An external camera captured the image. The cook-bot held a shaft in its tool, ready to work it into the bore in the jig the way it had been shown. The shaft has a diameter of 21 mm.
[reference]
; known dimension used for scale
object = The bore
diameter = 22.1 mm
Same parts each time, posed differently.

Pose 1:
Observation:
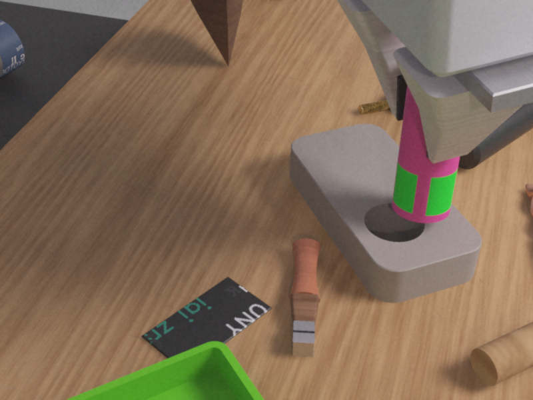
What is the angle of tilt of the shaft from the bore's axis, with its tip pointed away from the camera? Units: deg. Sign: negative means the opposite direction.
-6

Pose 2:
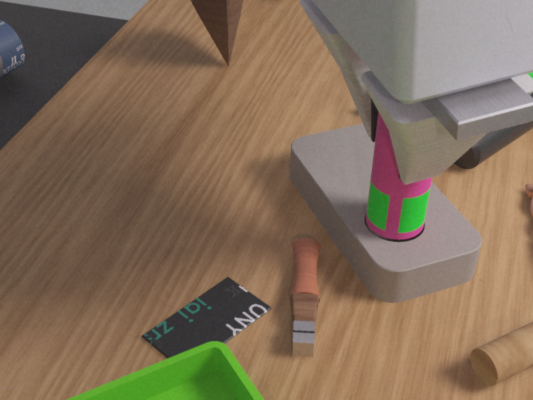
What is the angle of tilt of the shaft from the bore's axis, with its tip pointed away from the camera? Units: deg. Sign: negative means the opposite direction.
0

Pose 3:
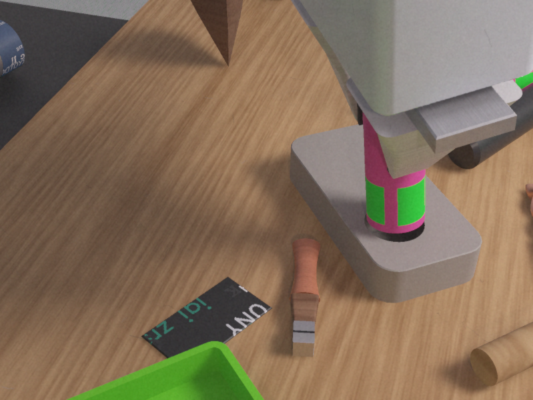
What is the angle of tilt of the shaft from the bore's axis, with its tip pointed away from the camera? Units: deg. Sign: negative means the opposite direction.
-4

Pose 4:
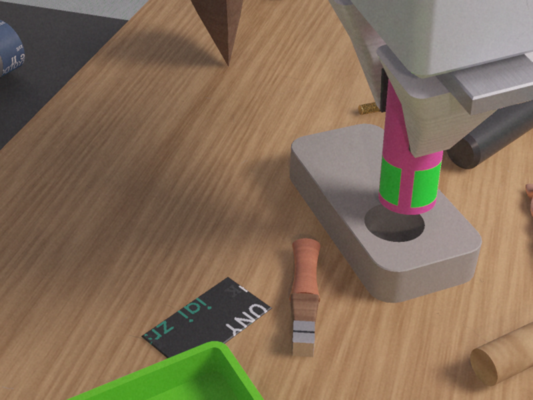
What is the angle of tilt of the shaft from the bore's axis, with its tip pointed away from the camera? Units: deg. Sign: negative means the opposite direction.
-3
